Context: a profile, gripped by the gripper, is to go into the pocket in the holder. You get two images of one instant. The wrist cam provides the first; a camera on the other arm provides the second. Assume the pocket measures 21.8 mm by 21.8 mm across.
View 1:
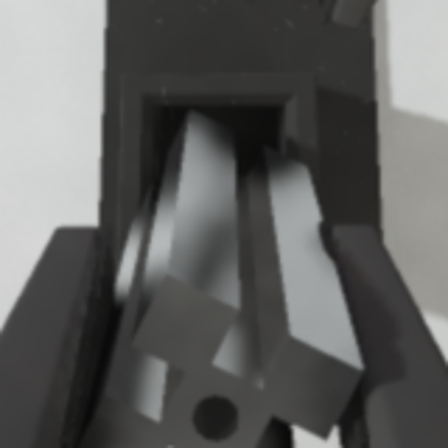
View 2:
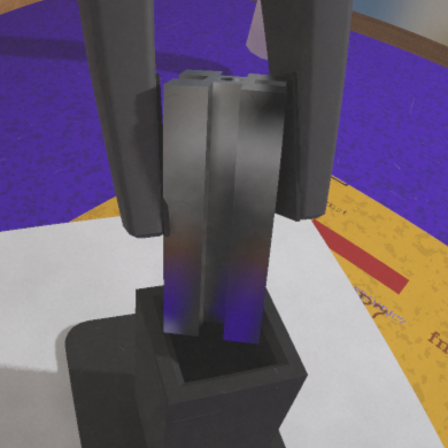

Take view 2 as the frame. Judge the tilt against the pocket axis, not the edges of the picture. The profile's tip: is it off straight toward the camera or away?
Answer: Toward, by 14°.
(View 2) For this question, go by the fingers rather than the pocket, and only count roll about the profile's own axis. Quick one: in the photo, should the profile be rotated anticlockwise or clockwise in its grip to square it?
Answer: It should be rotated anticlockwise in its grip.
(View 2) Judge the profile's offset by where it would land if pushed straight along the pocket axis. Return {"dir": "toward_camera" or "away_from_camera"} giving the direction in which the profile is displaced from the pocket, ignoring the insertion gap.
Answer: {"dir": "away_from_camera"}
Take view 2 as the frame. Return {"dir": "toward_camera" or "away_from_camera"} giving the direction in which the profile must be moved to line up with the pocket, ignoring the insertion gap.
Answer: {"dir": "toward_camera"}
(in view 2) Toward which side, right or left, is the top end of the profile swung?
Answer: left
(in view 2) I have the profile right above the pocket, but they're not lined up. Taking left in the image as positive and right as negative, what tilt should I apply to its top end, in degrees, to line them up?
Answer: -7°
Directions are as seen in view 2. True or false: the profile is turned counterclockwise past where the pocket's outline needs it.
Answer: False
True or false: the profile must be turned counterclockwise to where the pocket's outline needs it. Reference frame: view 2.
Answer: True
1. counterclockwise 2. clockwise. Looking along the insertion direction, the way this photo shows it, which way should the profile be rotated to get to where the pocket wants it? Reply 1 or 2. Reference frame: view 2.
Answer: 1
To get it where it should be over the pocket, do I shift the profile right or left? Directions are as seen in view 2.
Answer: right
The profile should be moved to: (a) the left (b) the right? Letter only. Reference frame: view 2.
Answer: b
